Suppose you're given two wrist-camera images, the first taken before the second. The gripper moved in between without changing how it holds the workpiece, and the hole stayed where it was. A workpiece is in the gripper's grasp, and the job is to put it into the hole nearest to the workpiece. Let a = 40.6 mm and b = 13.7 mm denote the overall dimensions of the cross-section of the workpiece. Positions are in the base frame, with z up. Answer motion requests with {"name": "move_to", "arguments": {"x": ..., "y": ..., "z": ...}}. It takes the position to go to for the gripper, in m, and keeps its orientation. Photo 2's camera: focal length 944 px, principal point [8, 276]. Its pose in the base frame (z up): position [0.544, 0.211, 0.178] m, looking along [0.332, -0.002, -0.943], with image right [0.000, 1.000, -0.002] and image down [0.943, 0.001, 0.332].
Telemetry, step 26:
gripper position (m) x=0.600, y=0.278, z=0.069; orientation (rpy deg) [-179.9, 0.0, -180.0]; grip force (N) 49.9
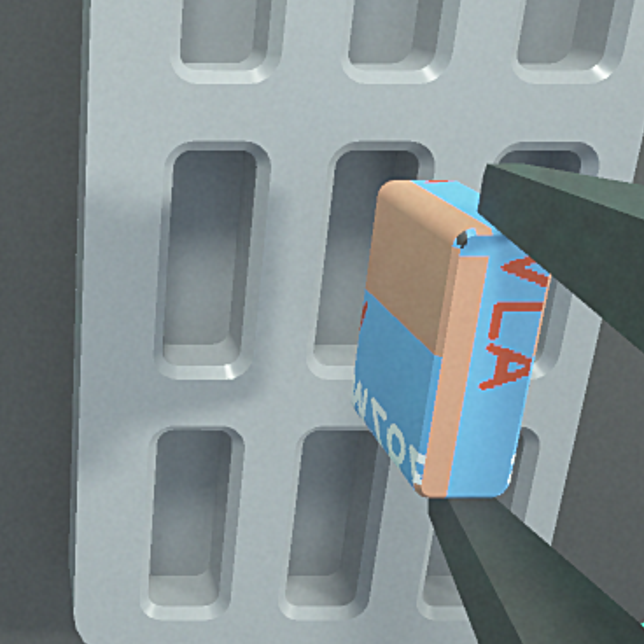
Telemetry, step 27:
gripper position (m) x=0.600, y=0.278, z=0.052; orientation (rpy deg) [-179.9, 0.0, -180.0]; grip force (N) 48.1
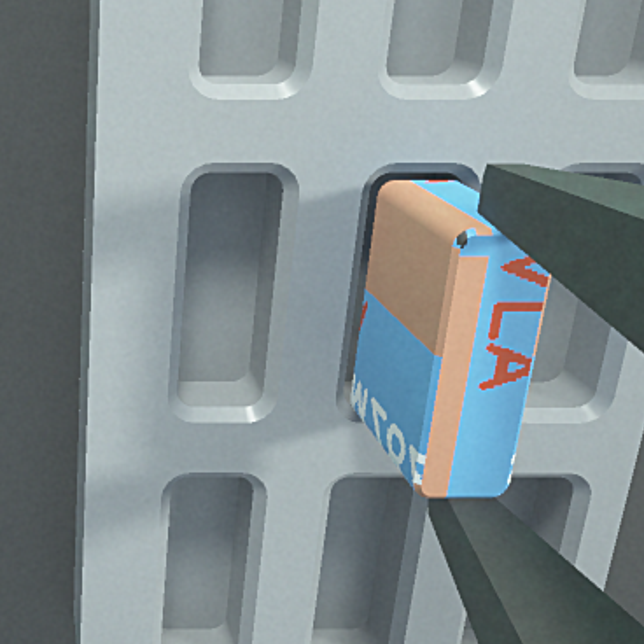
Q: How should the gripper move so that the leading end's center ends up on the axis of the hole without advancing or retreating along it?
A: {"name": "move_to", "arguments": {"x": 0.600, "y": 0.278, "z": 0.052}}

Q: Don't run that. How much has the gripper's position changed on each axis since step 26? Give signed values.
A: x=0.000, y=0.000, z=-0.017

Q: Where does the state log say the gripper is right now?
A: x=0.600, y=0.278, z=0.052

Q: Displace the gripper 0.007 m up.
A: {"name": "move_to", "arguments": {"x": 0.600, "y": 0.278, "z": 0.059}}
